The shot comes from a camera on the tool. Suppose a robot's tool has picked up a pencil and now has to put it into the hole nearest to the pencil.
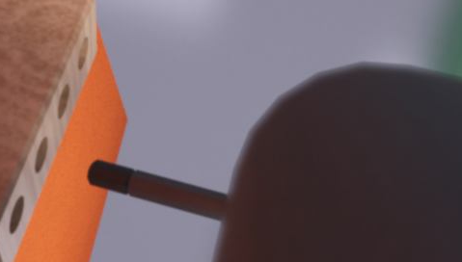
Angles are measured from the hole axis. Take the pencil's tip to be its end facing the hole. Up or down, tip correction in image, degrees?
Down 2°
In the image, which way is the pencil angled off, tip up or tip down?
Tip up
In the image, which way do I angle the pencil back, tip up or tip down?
Tip down
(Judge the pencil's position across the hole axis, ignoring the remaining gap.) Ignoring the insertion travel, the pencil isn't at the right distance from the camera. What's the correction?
Move it farther from the camera.
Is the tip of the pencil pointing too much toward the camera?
No
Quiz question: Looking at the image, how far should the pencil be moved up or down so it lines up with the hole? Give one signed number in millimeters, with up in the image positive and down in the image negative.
+1.2 mm
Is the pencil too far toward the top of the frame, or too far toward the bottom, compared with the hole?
Too far toward the bottom
